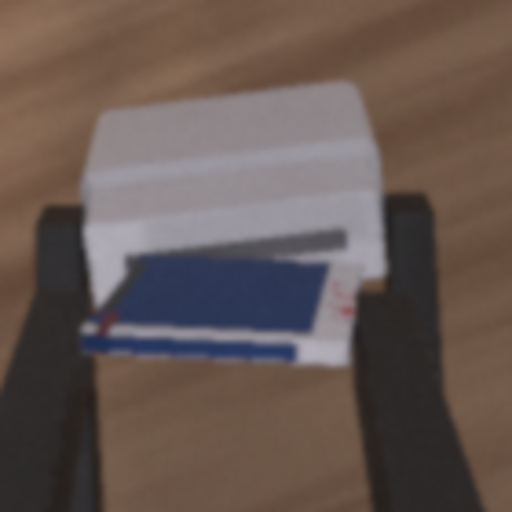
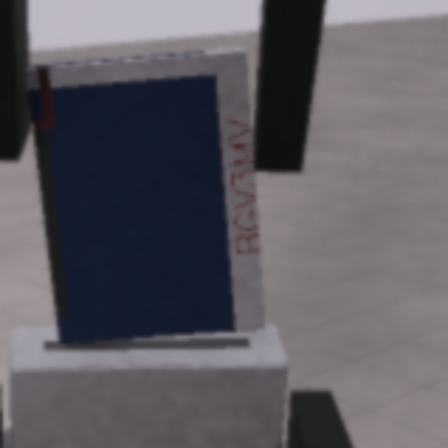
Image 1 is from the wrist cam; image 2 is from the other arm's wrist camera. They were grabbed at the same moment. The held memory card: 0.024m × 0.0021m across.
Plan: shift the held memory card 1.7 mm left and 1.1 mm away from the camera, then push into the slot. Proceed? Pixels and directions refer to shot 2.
Not yet. Swing the held memory card's tail end 7 degrees right and 8 degrees toward the camera, pivoting on its leading end. Turn it 8 degrees counterclockwise, as seen from its tail end. Then make that move, and guide it straight in.
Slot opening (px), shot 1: (236, 252)
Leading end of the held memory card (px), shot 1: (251, 267)
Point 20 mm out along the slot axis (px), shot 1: (238, 323)
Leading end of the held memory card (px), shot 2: (162, 334)
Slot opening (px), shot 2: (147, 344)
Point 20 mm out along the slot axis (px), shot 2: (152, 185)
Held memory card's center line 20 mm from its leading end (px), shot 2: (145, 166)
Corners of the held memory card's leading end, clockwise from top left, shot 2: (61, 338), (265, 324), (265, 330), (59, 344)
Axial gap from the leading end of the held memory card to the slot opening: 2.0 mm
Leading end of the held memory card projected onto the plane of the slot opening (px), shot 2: (161, 349)
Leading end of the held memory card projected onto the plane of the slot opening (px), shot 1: (251, 261)
